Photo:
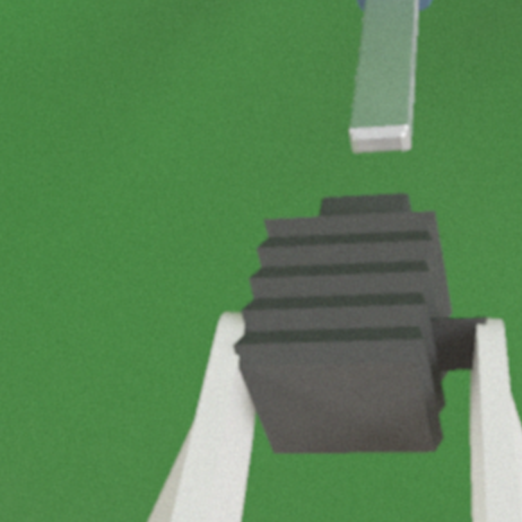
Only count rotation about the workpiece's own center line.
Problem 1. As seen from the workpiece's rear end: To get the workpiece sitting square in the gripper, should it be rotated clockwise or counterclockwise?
clockwise
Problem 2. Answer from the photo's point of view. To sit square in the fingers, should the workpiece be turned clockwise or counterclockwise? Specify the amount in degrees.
9.0° clockwise
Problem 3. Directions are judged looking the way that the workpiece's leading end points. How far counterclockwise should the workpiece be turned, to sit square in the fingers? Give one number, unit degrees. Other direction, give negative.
-9.0
